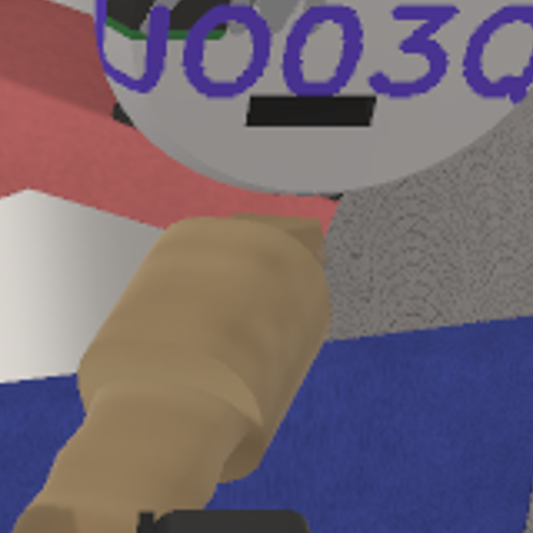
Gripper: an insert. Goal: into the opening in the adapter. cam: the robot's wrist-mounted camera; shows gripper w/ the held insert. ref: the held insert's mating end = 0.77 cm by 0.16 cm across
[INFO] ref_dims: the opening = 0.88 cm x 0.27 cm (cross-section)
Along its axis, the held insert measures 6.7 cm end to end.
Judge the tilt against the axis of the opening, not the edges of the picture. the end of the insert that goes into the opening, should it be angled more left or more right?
left
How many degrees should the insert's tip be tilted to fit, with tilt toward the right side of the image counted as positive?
-26°
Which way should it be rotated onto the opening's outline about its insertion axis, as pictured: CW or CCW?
CW
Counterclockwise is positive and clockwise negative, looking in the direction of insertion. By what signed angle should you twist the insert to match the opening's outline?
-16°
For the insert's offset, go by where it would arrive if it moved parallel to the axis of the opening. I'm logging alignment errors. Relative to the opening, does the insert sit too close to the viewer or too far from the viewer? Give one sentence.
It sits too close to the viewer.
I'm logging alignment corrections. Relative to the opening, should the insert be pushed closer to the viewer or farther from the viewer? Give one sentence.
It should be pushed farther from the viewer.
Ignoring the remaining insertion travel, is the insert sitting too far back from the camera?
No.
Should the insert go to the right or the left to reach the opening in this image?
The right
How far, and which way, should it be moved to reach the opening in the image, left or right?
3.2 mm right
